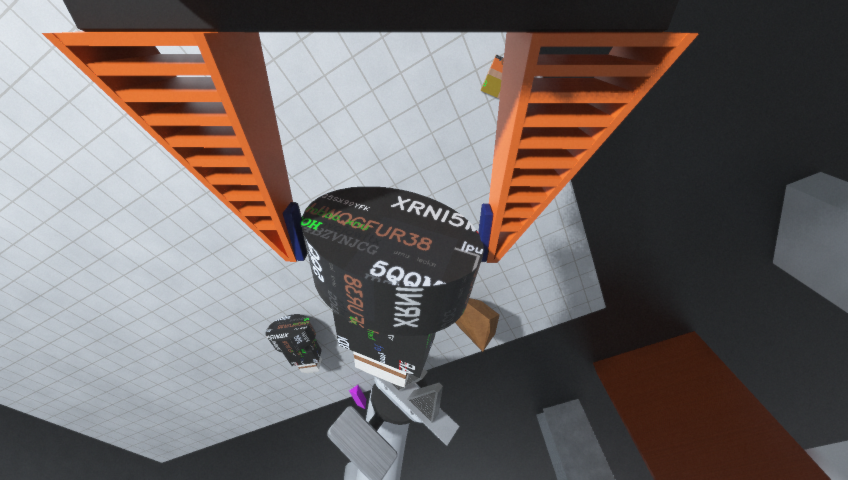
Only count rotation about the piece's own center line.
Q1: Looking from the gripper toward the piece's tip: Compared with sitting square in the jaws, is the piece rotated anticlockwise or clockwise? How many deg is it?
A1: clockwise, 19°
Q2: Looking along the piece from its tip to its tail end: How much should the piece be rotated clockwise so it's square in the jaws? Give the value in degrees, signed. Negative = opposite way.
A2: +19
